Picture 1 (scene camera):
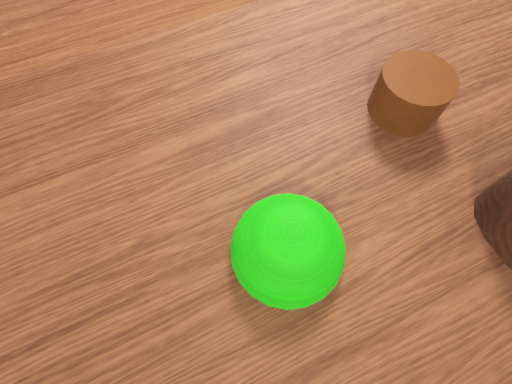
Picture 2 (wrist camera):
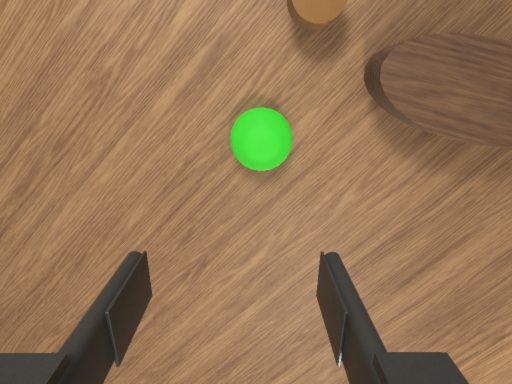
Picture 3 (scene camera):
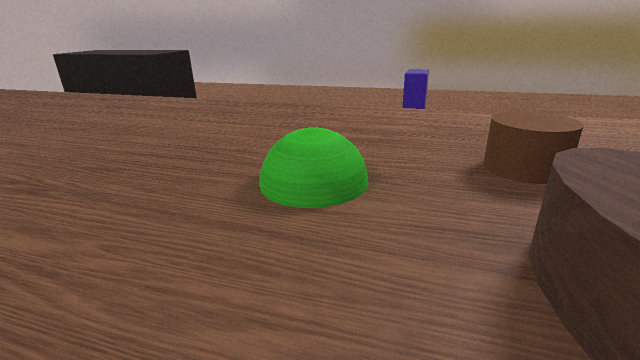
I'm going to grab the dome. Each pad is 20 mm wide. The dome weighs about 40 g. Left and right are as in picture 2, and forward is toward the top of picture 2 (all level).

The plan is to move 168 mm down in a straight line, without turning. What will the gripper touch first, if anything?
Nothing
